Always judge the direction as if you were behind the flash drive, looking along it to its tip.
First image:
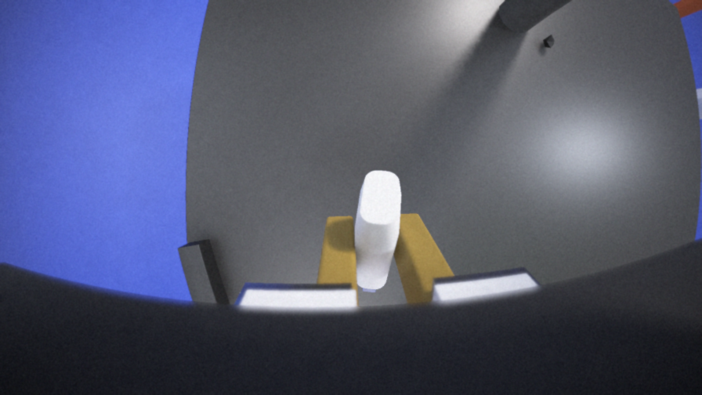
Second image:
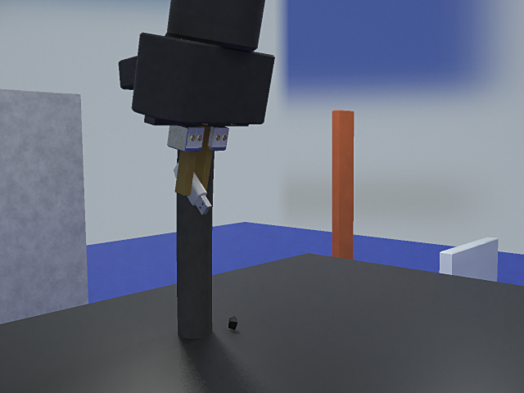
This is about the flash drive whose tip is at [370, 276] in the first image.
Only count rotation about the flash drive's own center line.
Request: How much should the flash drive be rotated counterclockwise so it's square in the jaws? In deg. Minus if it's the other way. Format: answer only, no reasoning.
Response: 10
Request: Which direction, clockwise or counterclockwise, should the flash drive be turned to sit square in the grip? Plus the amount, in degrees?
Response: Counterclockwise, 10°
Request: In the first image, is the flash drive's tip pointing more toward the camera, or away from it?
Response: Away
